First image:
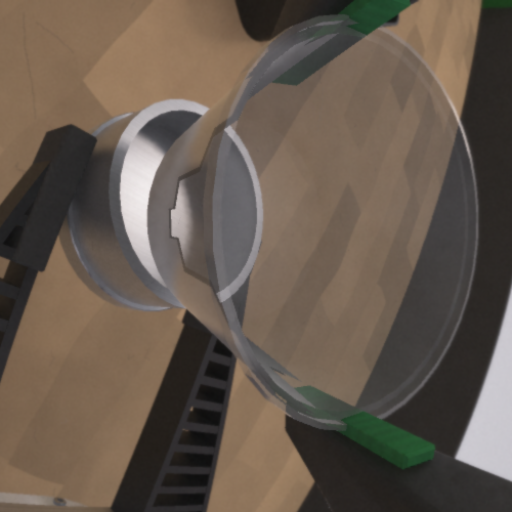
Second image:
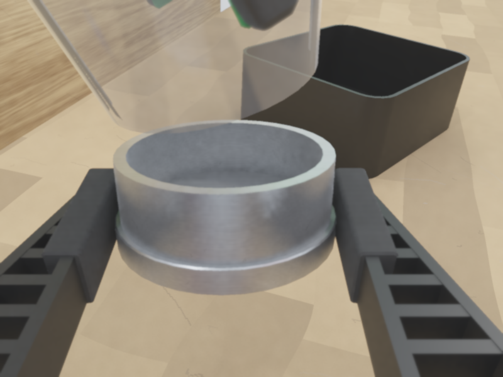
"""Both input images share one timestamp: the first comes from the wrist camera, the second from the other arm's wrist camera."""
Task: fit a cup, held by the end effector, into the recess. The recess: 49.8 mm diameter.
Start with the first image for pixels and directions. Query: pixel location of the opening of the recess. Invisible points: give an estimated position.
(198, 202)
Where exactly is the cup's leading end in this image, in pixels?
(245, 220)
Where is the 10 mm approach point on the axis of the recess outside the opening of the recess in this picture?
(227, 197)
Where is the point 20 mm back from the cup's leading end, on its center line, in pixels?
(306, 221)
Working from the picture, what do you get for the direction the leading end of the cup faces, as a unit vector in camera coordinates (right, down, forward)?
[-0.41, -0.15, 0.90]
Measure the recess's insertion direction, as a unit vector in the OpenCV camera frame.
[-0.64, -0.03, 0.77]
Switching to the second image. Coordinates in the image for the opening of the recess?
(225, 149)
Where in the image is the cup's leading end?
(211, 79)
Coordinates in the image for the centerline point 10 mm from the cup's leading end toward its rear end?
(199, 35)
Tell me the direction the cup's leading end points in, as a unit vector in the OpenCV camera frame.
[0.21, 0.80, 0.56]
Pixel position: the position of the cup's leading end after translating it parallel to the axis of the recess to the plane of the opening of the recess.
(214, 160)
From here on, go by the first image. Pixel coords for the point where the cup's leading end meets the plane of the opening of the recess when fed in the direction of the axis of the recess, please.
(185, 227)
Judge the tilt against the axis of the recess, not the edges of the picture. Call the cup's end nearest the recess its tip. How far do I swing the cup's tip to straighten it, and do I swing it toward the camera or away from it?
16°, toward the camera
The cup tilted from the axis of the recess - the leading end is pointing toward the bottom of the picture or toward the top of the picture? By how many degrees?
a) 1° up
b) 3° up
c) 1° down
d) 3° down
b
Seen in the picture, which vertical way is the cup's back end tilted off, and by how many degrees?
Down, 3°
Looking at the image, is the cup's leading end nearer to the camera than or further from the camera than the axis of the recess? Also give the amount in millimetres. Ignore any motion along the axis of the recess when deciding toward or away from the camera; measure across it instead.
5.9 mm nearer
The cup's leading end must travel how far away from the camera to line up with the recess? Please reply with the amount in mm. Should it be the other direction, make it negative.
+5.9
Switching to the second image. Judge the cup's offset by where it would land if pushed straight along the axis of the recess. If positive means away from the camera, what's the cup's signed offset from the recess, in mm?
-7.9 mm
